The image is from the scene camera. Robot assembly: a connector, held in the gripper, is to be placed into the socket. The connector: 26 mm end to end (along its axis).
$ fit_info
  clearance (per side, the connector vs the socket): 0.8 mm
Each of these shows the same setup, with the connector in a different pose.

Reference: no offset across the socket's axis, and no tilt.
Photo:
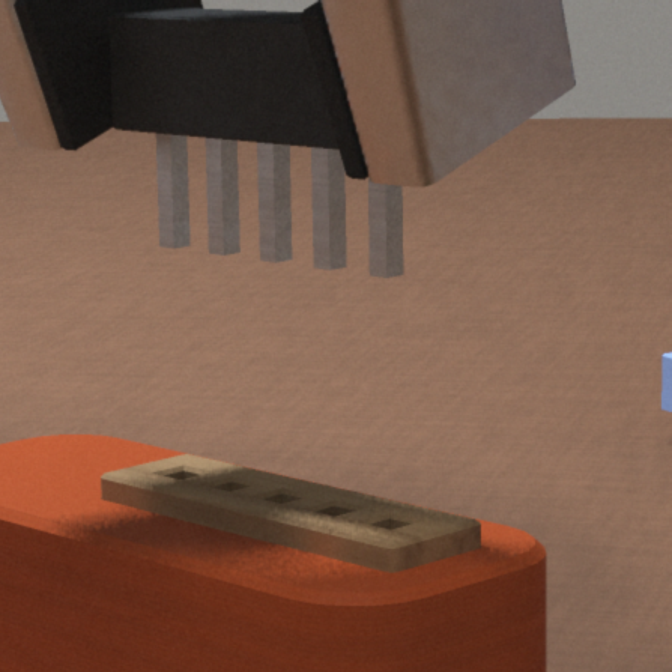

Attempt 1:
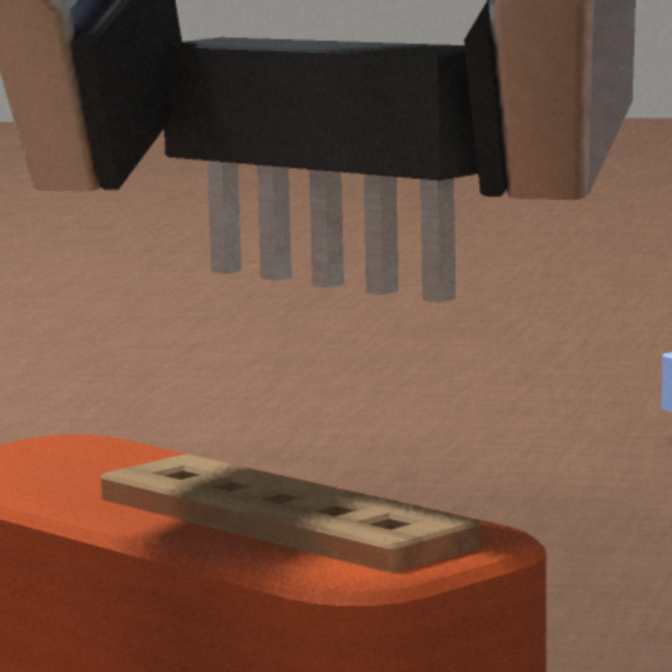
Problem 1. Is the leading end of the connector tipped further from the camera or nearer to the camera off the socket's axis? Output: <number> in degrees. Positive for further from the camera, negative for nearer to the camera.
0
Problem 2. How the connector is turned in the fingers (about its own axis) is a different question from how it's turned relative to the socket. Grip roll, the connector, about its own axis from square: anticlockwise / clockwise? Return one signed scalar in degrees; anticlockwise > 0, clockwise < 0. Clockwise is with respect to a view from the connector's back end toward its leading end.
-27
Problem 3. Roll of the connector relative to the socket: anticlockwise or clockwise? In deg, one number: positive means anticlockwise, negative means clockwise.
0
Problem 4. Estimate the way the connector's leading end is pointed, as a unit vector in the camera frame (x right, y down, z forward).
[0.06, 0.97, 0.22]

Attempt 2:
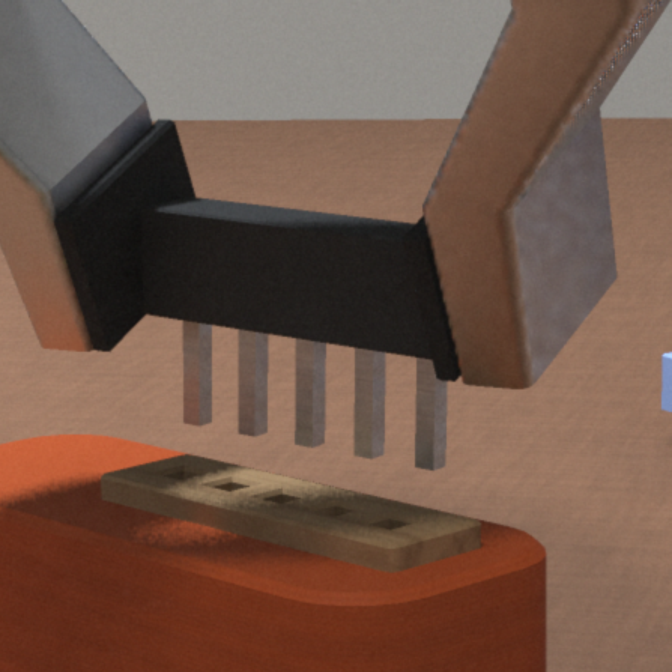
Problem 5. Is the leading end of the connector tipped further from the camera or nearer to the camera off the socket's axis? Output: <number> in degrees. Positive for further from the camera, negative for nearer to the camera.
1
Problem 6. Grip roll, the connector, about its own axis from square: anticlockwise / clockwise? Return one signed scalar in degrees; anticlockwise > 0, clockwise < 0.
-5
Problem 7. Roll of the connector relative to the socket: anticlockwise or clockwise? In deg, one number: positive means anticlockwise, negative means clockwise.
10
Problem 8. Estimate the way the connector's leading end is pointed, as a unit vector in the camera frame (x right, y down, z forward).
[0.02, 0.97, 0.25]

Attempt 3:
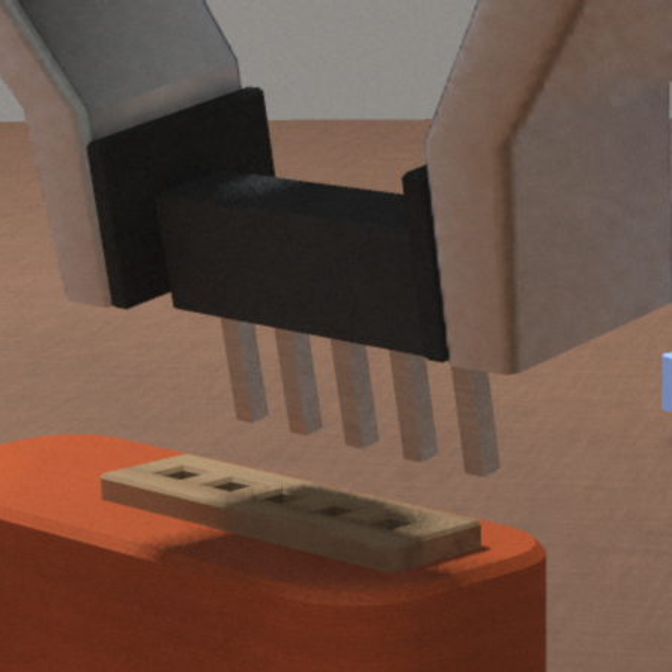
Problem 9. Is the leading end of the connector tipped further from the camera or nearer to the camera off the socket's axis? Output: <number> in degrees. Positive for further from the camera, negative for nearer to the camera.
8
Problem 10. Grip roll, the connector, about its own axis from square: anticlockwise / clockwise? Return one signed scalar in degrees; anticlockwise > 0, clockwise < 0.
0
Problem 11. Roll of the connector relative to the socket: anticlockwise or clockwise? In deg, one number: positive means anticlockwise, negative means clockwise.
0
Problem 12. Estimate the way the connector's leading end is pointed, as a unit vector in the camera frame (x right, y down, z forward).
[0.18, 0.92, 0.34]

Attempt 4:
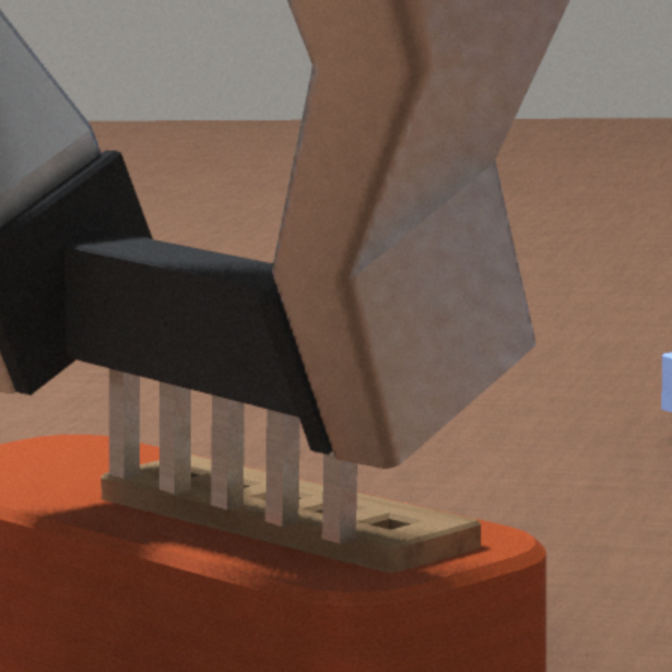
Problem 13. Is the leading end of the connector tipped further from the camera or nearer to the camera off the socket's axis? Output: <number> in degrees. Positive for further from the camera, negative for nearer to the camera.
2
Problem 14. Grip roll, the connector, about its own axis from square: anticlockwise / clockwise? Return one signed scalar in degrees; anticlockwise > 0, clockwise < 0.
0
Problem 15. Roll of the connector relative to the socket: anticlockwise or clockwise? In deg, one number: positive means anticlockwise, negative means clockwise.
2
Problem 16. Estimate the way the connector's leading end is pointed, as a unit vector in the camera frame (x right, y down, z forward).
[0.02, 0.96, 0.27]

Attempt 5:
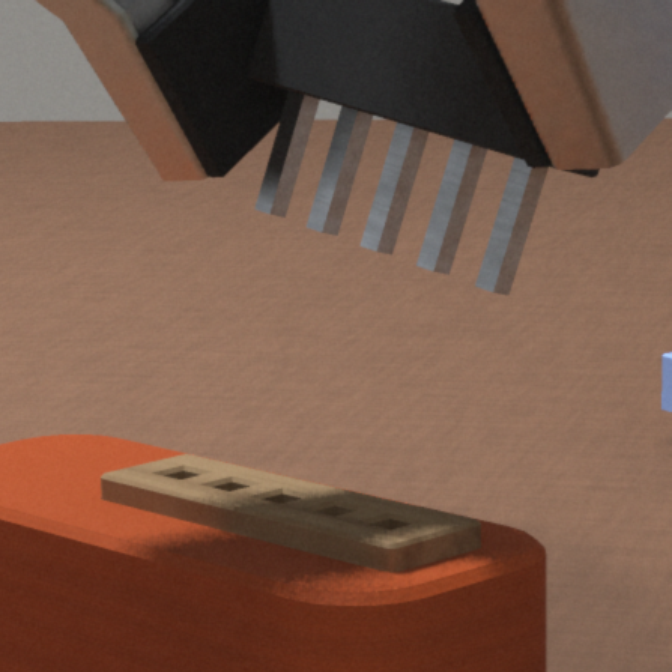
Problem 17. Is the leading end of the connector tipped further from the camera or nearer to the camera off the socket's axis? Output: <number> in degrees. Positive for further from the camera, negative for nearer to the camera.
-5
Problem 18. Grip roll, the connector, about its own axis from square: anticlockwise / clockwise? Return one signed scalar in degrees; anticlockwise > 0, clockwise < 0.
3
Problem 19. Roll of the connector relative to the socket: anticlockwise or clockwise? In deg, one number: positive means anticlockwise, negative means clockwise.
0
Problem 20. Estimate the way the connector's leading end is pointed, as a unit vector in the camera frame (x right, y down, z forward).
[-0.26, 0.95, 0.18]

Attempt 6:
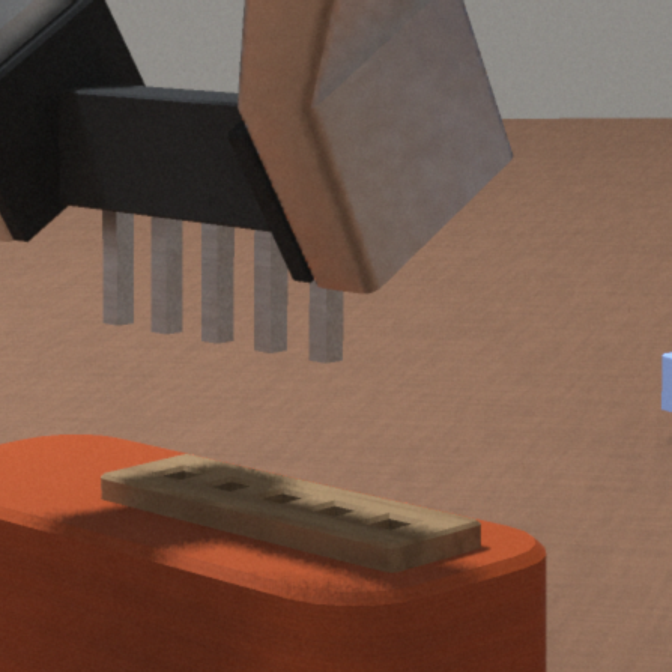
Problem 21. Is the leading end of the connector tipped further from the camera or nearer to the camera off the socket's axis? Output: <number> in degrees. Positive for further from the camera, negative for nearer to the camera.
-1
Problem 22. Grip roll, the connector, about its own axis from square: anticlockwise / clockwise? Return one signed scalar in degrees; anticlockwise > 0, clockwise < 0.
0
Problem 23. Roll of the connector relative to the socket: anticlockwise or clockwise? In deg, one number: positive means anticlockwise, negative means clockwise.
0
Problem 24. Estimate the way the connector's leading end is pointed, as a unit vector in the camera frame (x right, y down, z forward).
[0.02, 0.98, 0.21]

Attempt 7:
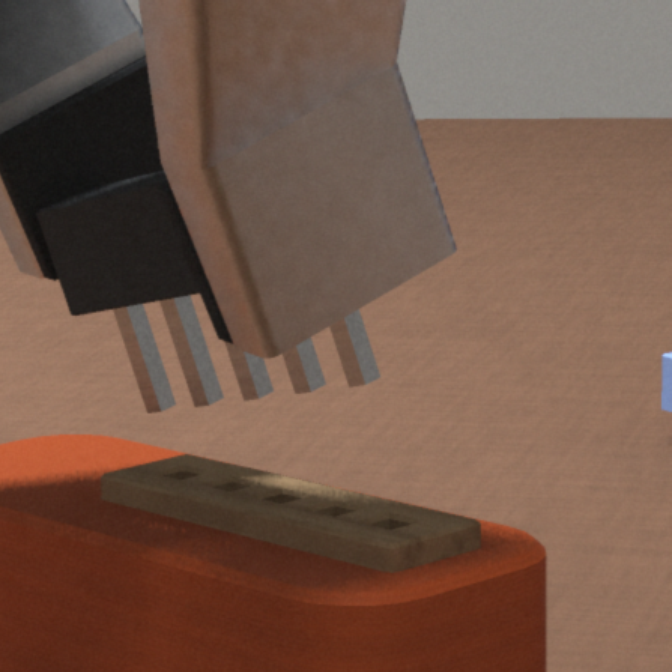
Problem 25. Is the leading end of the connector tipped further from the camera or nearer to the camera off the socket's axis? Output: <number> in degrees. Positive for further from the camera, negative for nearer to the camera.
-2
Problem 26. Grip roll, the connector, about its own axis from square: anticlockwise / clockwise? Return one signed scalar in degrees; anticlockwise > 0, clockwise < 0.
19
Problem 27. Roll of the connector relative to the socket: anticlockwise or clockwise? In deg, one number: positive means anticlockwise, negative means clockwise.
2
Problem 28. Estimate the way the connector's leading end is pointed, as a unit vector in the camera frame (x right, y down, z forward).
[0.32, 0.93, 0.15]
